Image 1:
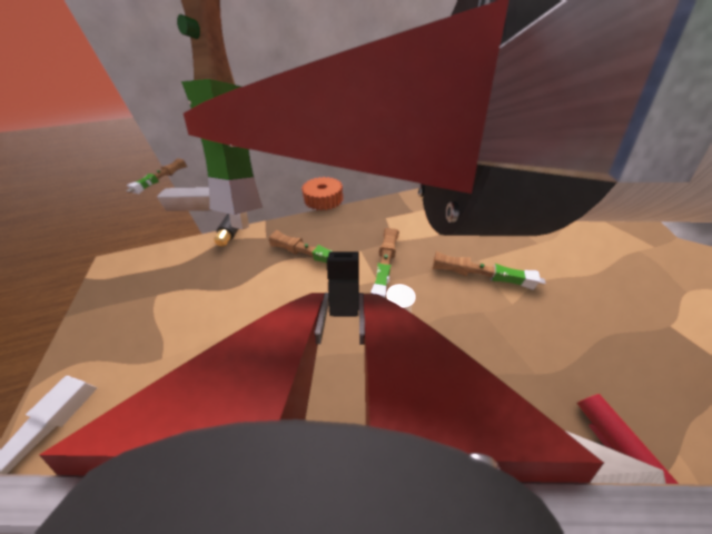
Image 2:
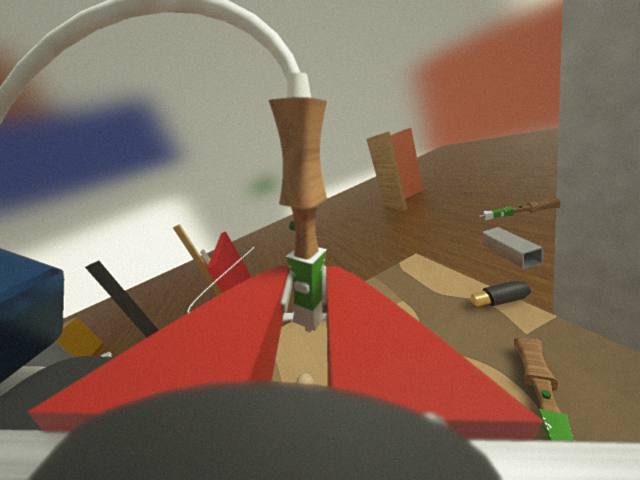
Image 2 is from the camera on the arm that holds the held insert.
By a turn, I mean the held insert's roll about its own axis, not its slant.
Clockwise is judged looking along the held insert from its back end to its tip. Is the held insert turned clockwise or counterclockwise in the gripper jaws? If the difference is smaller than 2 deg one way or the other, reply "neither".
clockwise
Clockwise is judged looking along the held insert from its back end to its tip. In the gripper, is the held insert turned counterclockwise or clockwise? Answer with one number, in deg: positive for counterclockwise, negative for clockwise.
-27
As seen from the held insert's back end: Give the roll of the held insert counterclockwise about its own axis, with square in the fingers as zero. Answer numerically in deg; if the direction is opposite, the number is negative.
-27
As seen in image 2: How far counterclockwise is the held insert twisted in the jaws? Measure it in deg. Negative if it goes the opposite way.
-27
